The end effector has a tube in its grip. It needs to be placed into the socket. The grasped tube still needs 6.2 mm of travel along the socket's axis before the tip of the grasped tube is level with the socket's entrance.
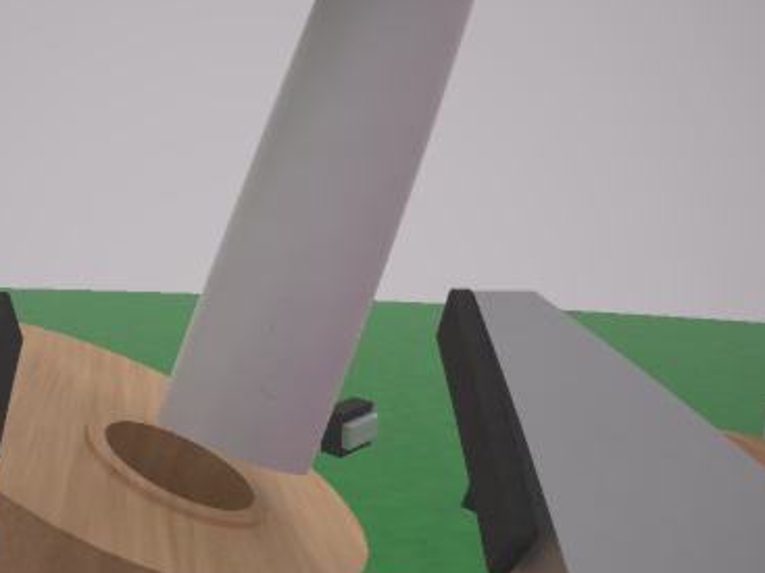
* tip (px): (232, 443)
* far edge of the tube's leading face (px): (236, 434)
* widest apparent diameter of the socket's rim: 165 px
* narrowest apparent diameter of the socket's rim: 55 px

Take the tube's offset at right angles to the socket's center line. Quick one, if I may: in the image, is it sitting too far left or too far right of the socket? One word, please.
right

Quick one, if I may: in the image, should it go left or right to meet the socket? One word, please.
left

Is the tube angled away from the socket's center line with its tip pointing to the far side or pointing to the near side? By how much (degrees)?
near side, 8 degrees

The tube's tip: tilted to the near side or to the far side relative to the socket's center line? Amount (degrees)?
near side, 8 degrees
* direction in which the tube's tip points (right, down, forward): [-0.35, 0.94, 0.01]
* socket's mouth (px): (180, 463)
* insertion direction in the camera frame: [-0.44, 0.88, 0.16]

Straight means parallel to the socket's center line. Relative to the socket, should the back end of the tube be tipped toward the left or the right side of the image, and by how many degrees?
Toward the right side, 6 degrees

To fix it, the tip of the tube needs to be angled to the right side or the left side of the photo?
It needs to be angled to the left side.
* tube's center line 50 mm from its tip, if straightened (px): (385, 143)

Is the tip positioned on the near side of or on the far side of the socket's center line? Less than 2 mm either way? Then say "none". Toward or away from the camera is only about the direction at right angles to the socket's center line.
none
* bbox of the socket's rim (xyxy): [105, 421, 254, 510]
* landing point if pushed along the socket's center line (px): (214, 477)
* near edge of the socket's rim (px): (164, 489)
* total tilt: 11 degrees
